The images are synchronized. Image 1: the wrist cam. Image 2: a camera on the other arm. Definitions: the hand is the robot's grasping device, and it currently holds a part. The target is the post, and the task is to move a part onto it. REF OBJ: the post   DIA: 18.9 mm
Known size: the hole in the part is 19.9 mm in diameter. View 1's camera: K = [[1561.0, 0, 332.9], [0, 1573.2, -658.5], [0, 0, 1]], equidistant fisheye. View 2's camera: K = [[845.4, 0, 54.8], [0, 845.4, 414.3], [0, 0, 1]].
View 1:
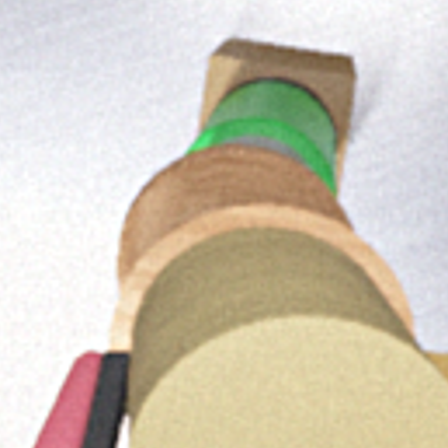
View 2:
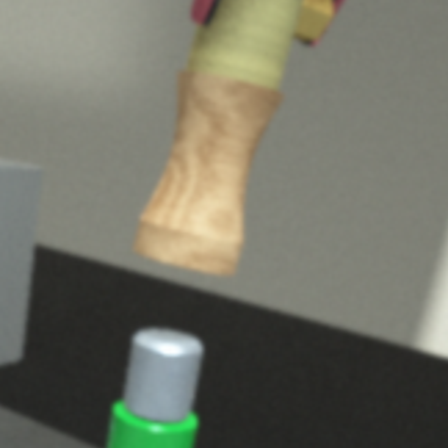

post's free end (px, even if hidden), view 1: (244,223)
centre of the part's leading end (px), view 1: (234,255)
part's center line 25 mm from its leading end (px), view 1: (248,301)
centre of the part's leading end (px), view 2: (183,262)
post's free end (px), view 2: (169,338)
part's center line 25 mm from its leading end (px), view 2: (208,166)
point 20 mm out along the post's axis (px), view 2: (182,266)
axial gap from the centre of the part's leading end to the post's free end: 21.0 mm
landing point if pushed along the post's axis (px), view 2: (169,338)
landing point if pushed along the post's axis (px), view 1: (244,224)
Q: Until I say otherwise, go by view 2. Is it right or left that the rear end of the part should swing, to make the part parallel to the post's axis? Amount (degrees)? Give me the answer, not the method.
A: 5 deg left
